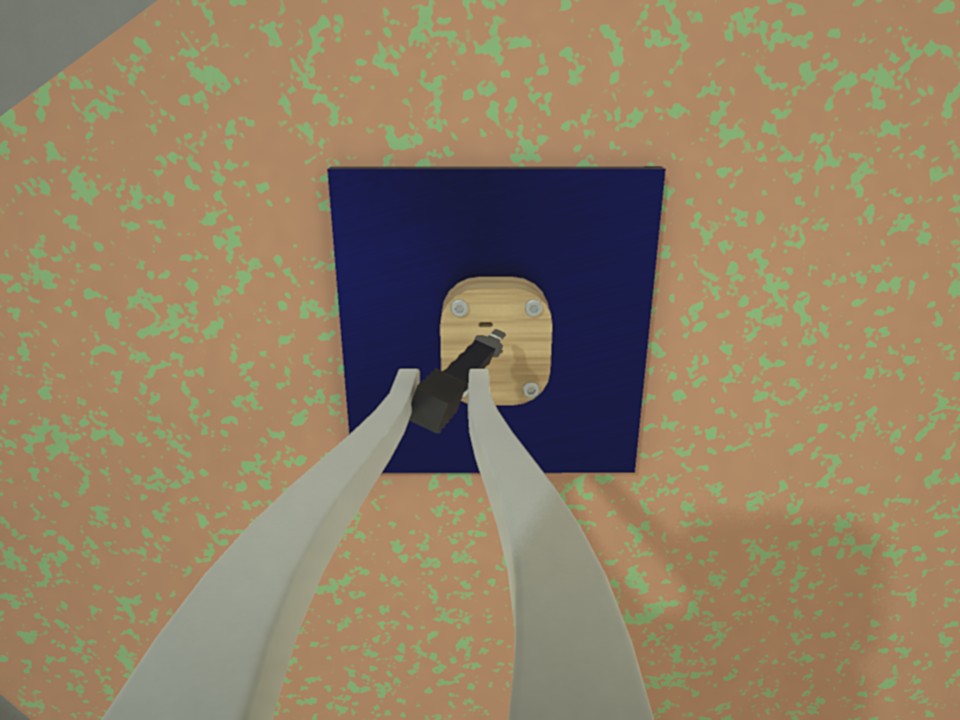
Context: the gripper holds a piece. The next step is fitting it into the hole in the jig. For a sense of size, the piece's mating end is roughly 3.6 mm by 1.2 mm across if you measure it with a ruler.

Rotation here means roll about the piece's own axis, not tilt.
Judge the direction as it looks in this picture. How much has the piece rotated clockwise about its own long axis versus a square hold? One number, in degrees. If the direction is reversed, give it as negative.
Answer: 21
